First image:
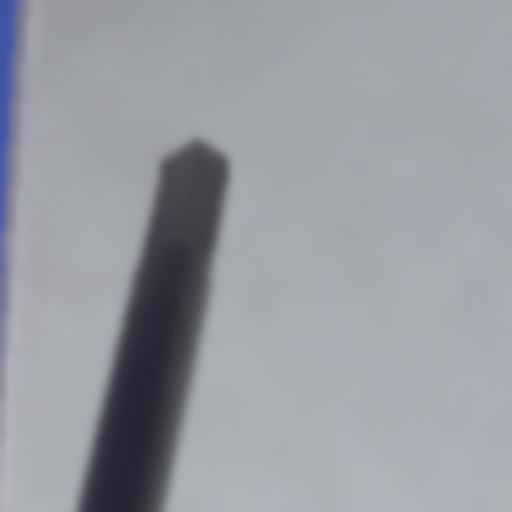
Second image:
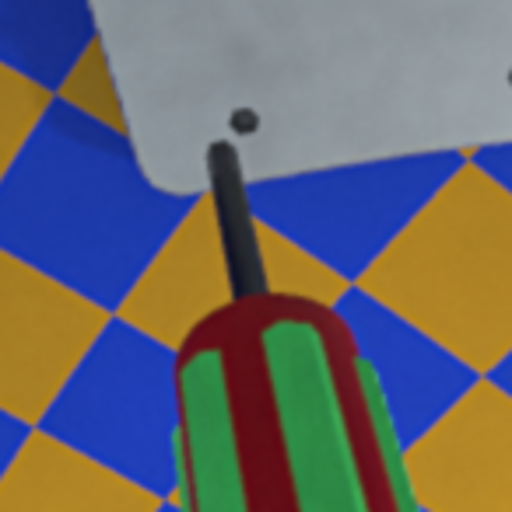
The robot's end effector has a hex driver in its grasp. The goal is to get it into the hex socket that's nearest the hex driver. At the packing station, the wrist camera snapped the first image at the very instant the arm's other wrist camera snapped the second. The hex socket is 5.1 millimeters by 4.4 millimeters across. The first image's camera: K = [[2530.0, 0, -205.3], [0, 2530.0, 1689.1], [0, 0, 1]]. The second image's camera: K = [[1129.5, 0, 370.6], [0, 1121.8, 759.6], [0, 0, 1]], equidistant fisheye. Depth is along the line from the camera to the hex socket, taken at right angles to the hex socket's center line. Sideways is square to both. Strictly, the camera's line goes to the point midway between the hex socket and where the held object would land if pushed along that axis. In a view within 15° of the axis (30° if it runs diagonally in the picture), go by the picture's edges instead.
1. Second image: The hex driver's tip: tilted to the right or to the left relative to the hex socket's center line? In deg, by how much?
left, 14°
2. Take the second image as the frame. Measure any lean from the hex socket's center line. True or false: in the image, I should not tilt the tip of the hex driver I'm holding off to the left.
True
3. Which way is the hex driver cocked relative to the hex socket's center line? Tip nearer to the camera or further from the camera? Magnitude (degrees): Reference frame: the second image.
nearer, 5°
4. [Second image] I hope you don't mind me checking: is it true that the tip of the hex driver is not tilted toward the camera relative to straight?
No
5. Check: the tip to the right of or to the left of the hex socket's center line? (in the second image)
left
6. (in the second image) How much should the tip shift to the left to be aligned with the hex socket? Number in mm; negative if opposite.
-1.9
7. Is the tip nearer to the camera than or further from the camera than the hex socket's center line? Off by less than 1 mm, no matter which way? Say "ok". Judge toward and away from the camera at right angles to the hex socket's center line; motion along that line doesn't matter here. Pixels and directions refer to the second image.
further
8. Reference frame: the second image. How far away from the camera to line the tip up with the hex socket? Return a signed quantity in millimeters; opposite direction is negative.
-2.6
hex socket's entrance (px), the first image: [193, 181]
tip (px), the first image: [193, 187]
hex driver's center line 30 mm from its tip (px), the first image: [123, 497]
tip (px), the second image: [220, 151]
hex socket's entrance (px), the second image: [244, 121]
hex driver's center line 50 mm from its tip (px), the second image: [262, 351]
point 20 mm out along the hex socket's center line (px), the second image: [230, 162]
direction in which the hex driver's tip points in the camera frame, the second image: [-0.19, -0.85, 0.49]
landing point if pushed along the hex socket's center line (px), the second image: [227, 132]
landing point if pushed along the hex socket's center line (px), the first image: [178, 128]
